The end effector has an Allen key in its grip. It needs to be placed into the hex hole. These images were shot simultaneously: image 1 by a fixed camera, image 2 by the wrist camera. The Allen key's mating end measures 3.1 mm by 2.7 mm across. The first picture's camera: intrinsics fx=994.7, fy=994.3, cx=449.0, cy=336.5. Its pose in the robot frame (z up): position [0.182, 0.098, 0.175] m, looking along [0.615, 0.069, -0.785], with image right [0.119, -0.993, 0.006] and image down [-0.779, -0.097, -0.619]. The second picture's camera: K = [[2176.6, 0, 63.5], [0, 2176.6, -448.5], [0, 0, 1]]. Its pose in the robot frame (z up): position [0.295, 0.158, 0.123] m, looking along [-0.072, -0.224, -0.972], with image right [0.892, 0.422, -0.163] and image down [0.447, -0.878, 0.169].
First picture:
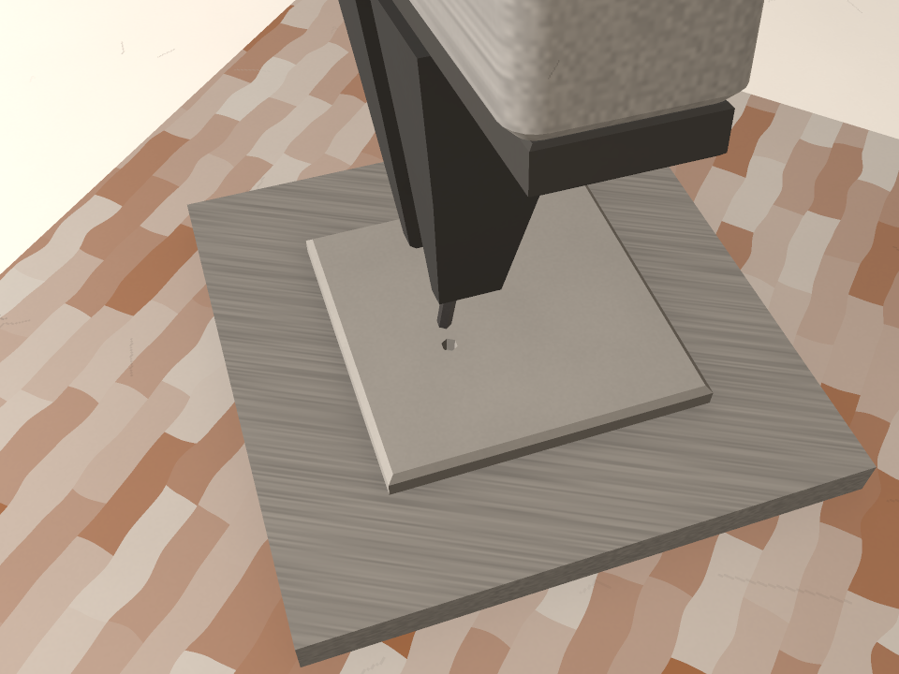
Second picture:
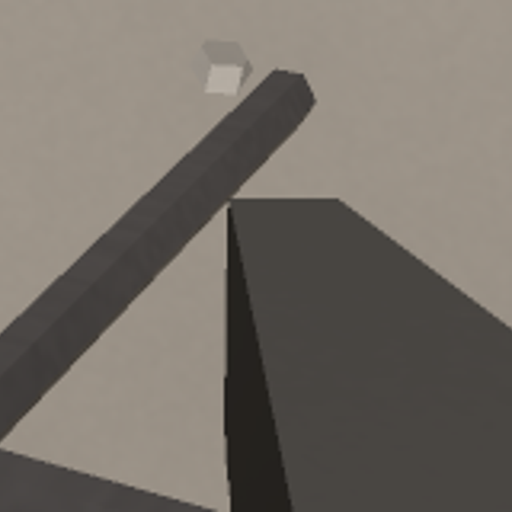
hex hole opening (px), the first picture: (449,344)
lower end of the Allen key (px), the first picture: (444,322)
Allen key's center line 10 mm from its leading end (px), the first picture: (447,303)
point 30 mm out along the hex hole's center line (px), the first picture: (450,243)
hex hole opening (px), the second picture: (221,67)
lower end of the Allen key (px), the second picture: (289,94)
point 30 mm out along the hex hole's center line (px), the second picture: (152,366)
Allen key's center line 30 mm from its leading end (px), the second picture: (24,362)
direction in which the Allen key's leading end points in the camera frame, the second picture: [0.44, -0.13, 0.89]
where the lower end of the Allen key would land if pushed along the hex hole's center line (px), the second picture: (292,73)
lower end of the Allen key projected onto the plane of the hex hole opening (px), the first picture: (444,330)
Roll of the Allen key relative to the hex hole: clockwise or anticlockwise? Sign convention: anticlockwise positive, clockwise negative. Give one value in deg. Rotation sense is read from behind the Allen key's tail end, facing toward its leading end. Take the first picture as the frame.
0
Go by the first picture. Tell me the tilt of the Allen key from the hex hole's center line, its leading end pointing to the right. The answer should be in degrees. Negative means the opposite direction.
-4
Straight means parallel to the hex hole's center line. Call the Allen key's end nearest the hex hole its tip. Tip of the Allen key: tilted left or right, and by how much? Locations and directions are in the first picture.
Left by 4°
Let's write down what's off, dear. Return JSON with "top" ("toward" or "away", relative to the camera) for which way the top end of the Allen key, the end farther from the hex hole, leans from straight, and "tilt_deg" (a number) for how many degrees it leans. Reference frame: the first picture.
{"top": "toward", "tilt_deg": 16}
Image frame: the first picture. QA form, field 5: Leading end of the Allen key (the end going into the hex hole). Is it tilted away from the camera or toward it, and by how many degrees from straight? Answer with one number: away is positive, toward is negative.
16°
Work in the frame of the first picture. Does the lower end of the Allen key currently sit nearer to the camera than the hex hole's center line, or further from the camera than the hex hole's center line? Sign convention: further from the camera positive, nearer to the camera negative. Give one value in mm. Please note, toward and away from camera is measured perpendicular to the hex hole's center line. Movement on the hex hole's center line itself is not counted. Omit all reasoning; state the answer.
3.6
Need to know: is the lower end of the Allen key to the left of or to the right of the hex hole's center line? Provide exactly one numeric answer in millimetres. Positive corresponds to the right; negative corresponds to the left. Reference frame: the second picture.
3.8
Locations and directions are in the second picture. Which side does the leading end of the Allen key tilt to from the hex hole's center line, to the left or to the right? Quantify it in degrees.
right, 17 degrees
